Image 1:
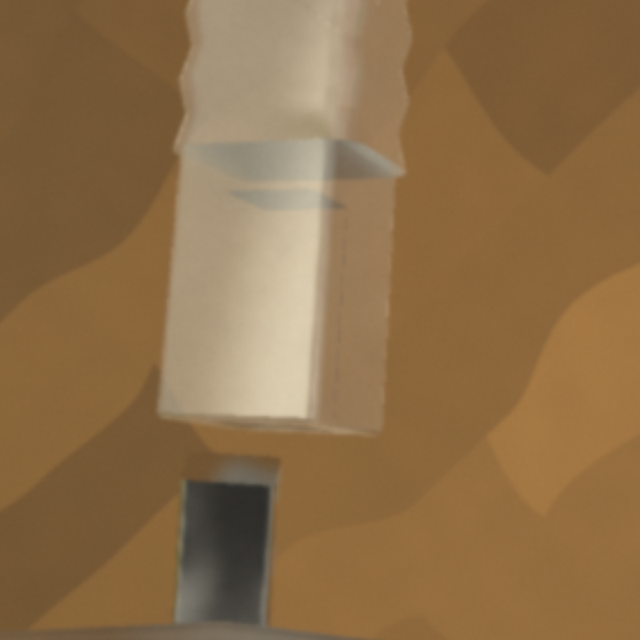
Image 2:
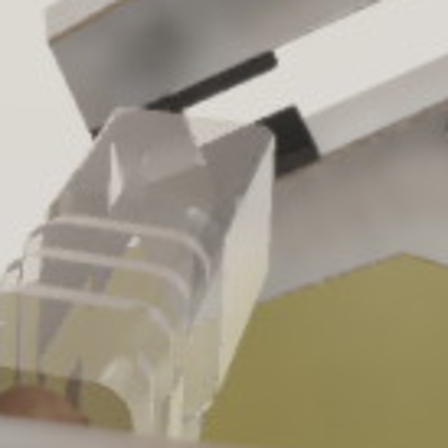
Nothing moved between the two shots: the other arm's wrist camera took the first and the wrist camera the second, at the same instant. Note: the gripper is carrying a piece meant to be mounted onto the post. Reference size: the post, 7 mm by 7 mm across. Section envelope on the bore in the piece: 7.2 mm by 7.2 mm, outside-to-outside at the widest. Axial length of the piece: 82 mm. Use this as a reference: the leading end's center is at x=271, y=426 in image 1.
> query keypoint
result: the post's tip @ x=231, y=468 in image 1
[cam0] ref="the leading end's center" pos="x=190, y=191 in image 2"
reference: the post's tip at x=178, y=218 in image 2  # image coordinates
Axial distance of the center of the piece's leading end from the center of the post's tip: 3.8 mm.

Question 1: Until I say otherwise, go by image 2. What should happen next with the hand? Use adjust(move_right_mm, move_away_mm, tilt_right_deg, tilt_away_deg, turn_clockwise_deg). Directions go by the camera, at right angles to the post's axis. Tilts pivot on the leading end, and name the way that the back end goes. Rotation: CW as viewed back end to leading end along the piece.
adjust(-1.6, 3.0, 19, -1, -23)
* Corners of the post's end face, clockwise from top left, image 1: x=190, y=451, x=281, y=457, x=275, y=486, x=179, y=479
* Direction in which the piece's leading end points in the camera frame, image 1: [-0.06, 0.97, -0.25]
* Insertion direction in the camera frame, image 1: [-0.06, 1.00, 0.07]
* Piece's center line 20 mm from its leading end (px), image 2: x=129, y=304
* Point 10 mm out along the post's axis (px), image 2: x=189, y=258
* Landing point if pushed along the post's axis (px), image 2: x=186, y=177
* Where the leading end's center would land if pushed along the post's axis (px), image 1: x=268, y=478
